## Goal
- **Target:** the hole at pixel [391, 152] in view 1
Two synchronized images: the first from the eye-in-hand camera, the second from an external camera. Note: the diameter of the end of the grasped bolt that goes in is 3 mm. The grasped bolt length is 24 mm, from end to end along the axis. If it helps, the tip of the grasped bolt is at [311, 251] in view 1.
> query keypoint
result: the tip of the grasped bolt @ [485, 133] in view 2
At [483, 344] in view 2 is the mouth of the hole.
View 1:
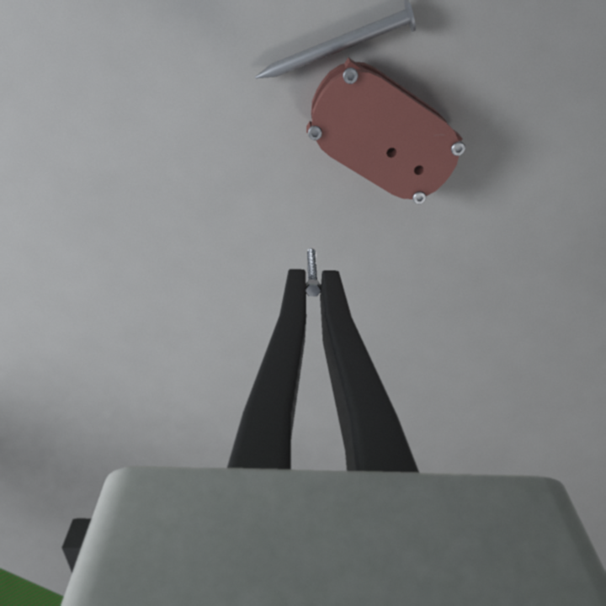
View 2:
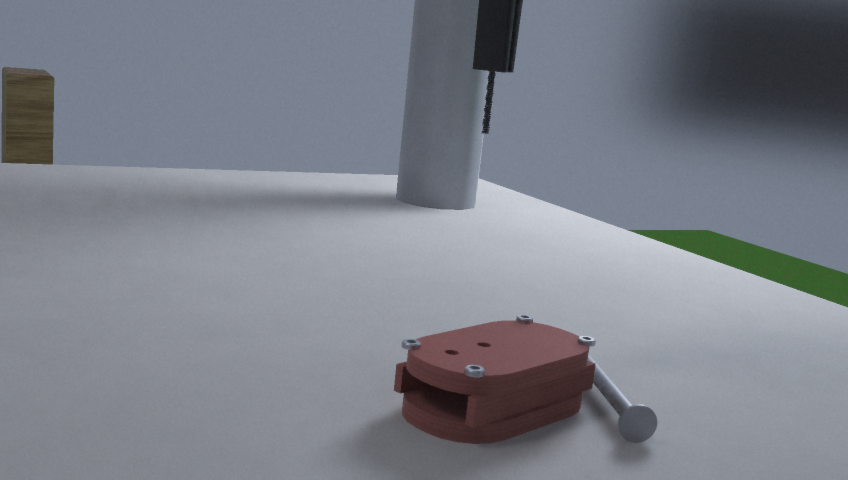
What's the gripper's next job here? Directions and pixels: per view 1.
Move the grasped bolt 38 mm to the right and 3 mm nearer to the camera. Then guide it straight in.
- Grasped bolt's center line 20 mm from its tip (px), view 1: [312, 283]
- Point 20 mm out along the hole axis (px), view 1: [398, 169]
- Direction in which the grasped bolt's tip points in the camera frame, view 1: [-0.01, -0.58, 0.82]
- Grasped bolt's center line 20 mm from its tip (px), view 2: [491, 74]
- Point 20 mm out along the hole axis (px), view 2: [491, 283]
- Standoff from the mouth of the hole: 63 mm
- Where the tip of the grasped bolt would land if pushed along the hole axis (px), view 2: [464, 310]
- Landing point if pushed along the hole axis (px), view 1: [308, 181]
